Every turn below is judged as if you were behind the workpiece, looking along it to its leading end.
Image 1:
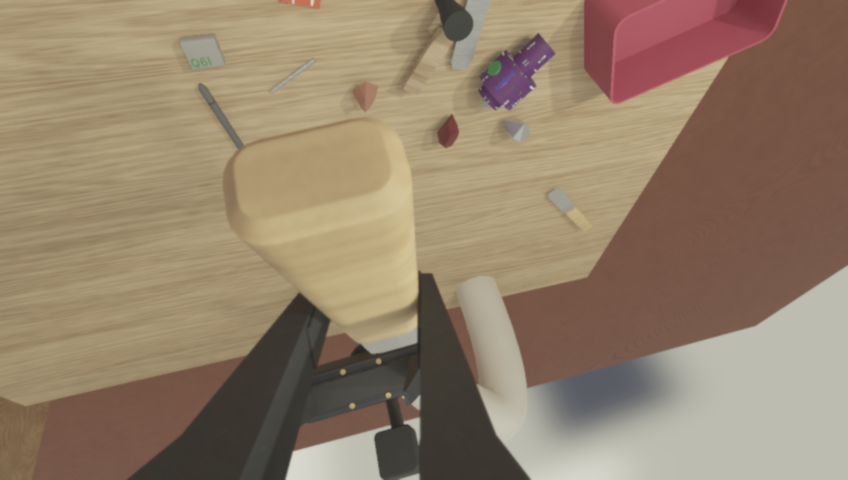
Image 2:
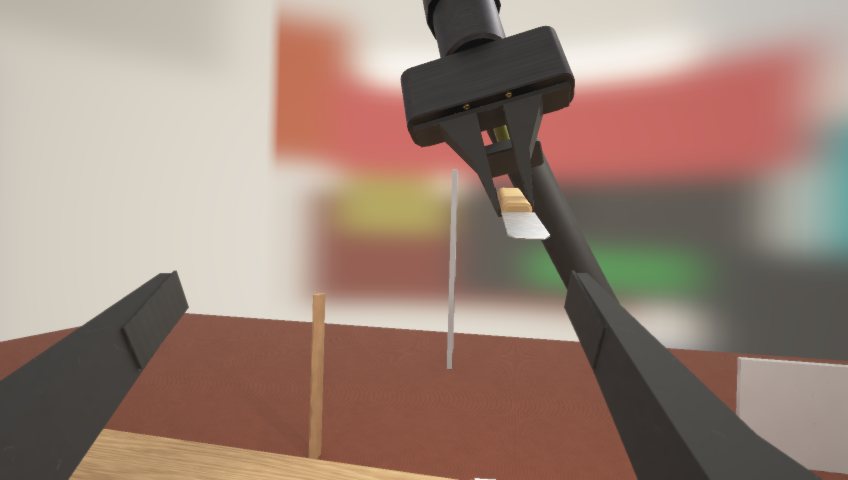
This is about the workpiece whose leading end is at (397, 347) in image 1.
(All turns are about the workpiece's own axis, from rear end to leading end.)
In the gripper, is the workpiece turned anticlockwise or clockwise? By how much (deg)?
15° anticlockwise
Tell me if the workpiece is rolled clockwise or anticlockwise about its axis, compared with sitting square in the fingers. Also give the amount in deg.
15° anticlockwise
